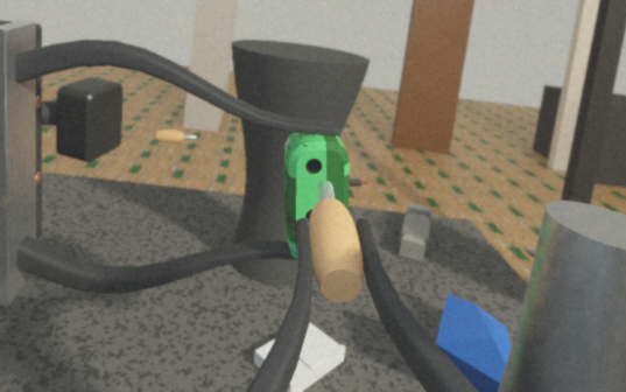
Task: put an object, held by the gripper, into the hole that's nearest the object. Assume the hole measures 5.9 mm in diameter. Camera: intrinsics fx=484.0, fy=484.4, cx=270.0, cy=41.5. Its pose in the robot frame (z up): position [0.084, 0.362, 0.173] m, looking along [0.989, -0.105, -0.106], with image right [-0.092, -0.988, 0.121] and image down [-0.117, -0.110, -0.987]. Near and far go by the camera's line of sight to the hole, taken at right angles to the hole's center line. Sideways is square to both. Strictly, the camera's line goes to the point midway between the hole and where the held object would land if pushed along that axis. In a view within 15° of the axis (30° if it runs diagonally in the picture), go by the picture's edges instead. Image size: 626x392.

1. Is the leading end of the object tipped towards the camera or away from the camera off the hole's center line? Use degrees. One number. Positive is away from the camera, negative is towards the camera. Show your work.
If it were straight, the object would be seen about 29° from end-on
It's seen about 34° from end-on
Its back end leans 34 - 29 = 5° away from the camera, so its leading end points towards the camera
Answer: -5

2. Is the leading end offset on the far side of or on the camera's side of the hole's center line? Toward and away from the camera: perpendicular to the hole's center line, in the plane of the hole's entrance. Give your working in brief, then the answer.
Leading end at [324, 187], hole at [313, 166]
Gap along the axis ≈ 12.3 mm
Pushed straight in, it lands at [317, 170]
Its miss has a component of 5.1 px away from the camera
Scale that way ≈ 2.68 px/mm
Offset = 5.1 / 2.68 = 1.9 mm
Answer: Far side

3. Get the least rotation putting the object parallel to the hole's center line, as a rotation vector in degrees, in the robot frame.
[0, 7, 4]

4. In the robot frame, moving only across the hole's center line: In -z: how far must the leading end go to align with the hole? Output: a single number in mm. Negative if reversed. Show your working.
Move right ≈ -0.7 mm, along [-0.03, -0.88, 0.48]
Move away from the camera ≈ -1.9 mm, along [0.06, -0.48, -0.88]
z: -0.7 × 0.48 + -1.9 × -0.88 = 1.3 mm
Answer: -1.3

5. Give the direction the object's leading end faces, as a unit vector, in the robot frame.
[0.98, -0.08, 0.19]

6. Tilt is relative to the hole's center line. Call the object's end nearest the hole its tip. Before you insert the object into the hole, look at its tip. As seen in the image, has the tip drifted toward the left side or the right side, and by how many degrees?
The right side, 7 degrees
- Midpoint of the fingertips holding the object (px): [331, 226]
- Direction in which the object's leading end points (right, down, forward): [0.01, -0.30, 0.96]
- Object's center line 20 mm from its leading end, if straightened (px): [338, 220]
